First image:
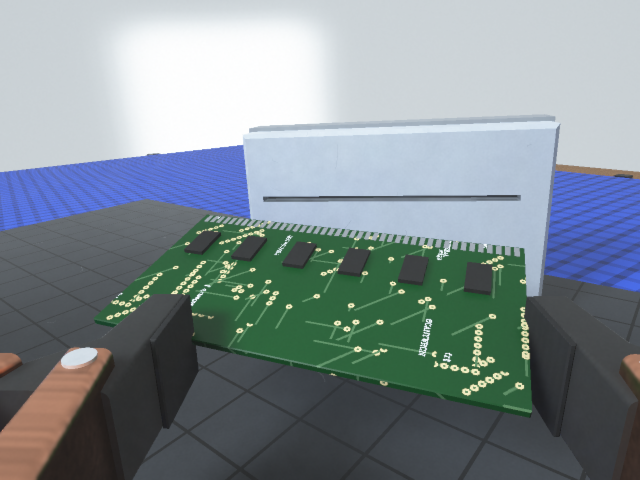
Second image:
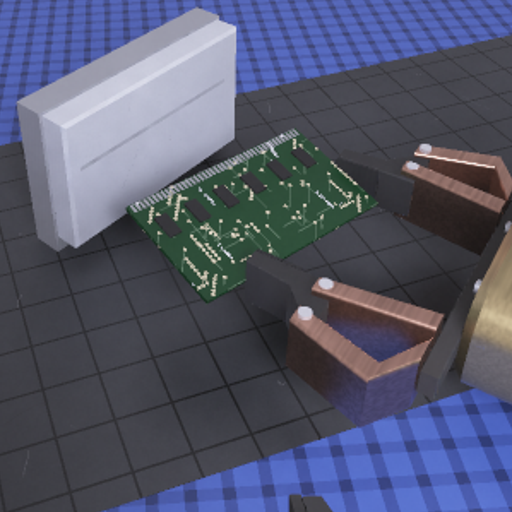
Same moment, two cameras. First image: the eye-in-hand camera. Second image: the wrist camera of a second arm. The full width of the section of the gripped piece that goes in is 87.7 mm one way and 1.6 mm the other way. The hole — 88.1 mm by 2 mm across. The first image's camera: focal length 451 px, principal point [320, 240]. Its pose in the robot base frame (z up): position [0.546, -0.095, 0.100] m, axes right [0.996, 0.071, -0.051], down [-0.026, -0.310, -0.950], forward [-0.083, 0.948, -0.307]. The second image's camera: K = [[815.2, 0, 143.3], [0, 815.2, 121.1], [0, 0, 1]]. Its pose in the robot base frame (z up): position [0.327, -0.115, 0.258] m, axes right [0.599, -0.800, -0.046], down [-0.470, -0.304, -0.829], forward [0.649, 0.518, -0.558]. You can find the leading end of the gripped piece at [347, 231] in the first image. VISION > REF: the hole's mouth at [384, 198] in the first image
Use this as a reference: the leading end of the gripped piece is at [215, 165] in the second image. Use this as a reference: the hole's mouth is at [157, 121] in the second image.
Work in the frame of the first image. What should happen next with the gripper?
Swing the gripped piece's back end 8° right and 15° up in the image, pivoting on its leading end. Turn it 2° counterclockwise, as seen from its back end. Move the gripped piece 0.7 cm right and 0.1 cm up in the image. Then push it straight in.
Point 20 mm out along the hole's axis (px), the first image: [380, 213]
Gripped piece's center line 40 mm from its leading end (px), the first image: [291, 333]
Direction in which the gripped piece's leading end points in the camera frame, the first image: [0.33, -0.53, 0.78]
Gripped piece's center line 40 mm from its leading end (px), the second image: [285, 236]
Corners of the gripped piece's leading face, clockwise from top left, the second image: [130, 204], [291, 129], [290, 132], [129, 207]
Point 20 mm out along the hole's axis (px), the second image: [192, 139]
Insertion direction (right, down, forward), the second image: [-0.72, -0.36, 0.60]
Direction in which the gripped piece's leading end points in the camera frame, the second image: [-0.59, -0.61, 0.53]
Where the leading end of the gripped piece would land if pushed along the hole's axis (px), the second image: [145, 129]
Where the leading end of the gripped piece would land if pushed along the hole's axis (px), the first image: [363, 199]

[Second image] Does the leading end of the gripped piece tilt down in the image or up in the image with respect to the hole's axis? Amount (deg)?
Up, 16°

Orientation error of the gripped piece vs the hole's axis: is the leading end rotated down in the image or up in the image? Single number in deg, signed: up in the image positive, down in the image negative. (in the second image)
16
